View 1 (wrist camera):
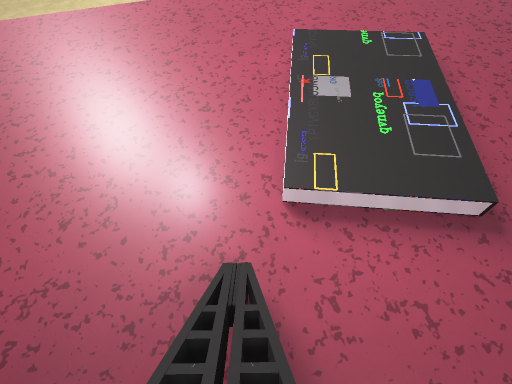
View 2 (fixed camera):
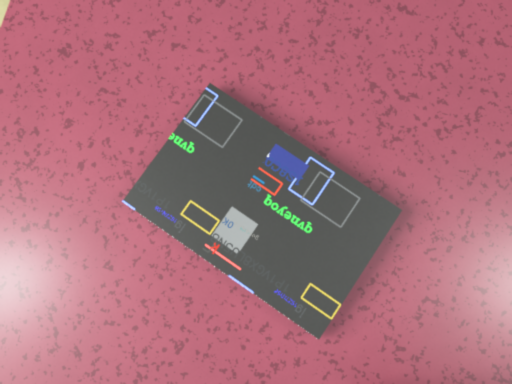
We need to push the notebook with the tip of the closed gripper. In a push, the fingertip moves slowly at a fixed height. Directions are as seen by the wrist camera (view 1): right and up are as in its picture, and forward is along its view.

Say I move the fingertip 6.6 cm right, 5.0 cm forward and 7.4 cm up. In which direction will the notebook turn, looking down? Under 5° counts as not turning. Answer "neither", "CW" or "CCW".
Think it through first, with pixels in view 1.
The push goes from (237, 272) to (356, 119).
In view 1, it goes mostly up.
The center of mass is at (366, 101).
The push's line passes through the center of mass.
Pushing up, through the center of mass, slides it with almost no turn.
Answer: neither

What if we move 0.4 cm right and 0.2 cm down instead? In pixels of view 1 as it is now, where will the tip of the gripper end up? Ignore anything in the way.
(248, 277)
